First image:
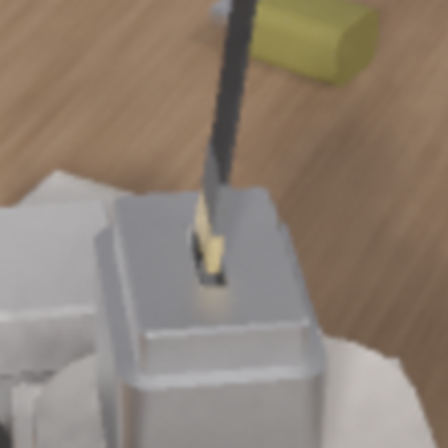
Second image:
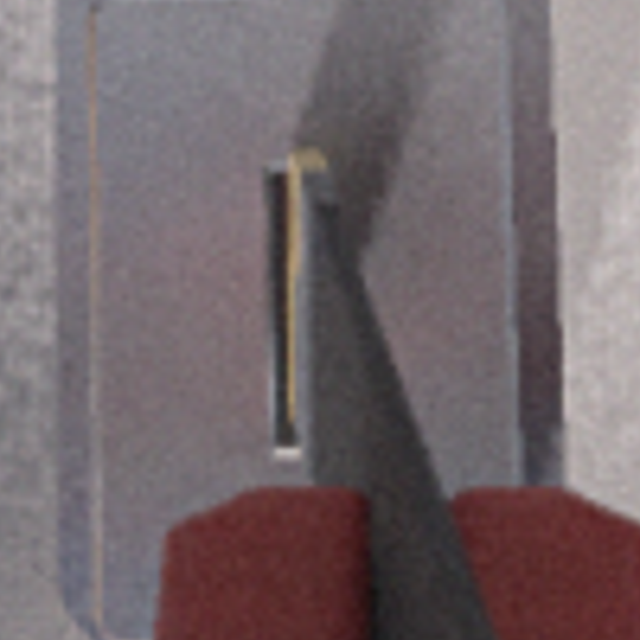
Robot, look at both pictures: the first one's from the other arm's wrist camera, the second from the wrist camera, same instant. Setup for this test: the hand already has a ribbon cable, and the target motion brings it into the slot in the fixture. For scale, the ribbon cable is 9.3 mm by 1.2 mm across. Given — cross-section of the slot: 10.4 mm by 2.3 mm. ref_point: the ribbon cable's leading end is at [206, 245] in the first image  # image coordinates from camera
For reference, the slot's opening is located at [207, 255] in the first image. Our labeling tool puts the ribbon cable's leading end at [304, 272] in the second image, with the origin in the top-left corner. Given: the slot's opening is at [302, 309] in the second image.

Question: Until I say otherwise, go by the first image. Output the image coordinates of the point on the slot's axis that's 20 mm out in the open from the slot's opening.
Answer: [212, 80]
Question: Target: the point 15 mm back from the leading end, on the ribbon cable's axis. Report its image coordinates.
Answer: [226, 116]
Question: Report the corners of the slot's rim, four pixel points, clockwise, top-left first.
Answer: [189, 227], [211, 226], [226, 284], [203, 286]
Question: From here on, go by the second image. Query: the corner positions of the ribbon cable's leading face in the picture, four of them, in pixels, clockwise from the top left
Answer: [290, 149], [320, 148], [318, 397], [288, 398]
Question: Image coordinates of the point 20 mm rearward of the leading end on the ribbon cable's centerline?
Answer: [346, 422]
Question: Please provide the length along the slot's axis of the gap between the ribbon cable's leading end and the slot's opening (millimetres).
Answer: 0
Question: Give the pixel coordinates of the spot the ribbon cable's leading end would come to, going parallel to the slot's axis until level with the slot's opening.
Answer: [304, 271]
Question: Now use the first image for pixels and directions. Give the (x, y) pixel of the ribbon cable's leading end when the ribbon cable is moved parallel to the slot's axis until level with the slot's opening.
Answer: [206, 247]
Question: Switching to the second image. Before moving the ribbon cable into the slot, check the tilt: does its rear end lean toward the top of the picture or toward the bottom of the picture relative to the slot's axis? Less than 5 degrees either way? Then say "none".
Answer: none
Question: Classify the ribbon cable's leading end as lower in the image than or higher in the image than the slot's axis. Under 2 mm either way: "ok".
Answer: ok
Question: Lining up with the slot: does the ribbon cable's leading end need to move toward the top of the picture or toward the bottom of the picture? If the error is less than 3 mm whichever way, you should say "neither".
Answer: neither
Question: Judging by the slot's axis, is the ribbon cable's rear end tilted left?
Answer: No
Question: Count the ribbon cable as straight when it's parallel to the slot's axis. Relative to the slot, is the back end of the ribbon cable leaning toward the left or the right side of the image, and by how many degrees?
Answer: Toward the right side, 6 degrees
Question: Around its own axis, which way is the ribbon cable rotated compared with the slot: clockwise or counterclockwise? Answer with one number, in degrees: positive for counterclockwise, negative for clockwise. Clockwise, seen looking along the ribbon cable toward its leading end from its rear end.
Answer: -2
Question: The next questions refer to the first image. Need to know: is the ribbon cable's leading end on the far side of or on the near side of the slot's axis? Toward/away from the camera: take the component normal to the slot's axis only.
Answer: Far side
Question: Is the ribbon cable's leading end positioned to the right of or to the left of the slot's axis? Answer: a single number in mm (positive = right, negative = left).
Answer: 0
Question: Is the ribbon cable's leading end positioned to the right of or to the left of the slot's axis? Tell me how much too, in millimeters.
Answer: 0 mm
